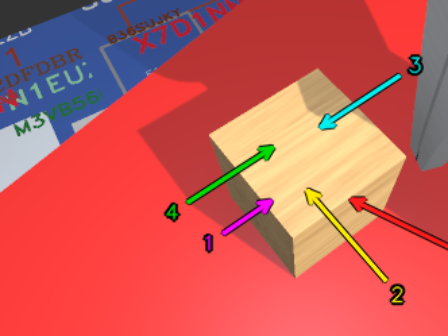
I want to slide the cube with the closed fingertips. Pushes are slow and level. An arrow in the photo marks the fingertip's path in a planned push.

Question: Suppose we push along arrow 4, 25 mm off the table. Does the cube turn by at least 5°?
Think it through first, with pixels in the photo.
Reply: The push goes from [188, 202] to [272, 147].
In the photo, it goes mostly right.
The center of mass is at [305, 179].
The push's line passes above the center of mass.
Pushing right, above the center of mass, turns it clockwise.
Answer: Yes.
